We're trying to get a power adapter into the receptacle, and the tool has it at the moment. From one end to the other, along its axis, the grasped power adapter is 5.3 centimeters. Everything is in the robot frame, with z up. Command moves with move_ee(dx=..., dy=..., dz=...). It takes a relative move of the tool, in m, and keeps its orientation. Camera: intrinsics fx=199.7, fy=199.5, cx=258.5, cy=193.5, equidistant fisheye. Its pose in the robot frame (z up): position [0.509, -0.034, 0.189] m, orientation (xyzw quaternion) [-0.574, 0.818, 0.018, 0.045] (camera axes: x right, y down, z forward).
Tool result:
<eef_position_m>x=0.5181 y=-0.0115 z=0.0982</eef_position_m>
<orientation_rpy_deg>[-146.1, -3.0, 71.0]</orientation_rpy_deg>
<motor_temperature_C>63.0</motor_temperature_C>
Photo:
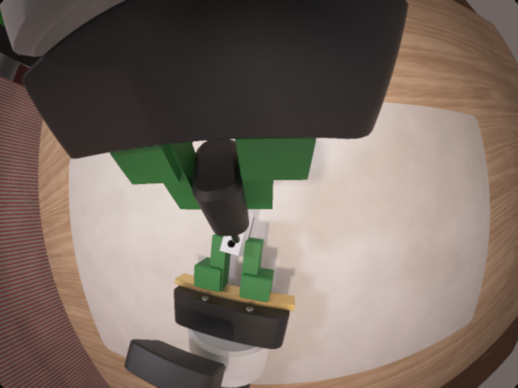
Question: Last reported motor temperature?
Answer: 63.0 C
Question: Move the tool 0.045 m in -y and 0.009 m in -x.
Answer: move_ee(dx=-0.0090, dy=-0.0450, dz=0.0000)
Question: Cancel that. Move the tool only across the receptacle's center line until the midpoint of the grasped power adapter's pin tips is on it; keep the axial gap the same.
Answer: move_ee(dx=0.0007, dy=0.0029, dz=0.0001)
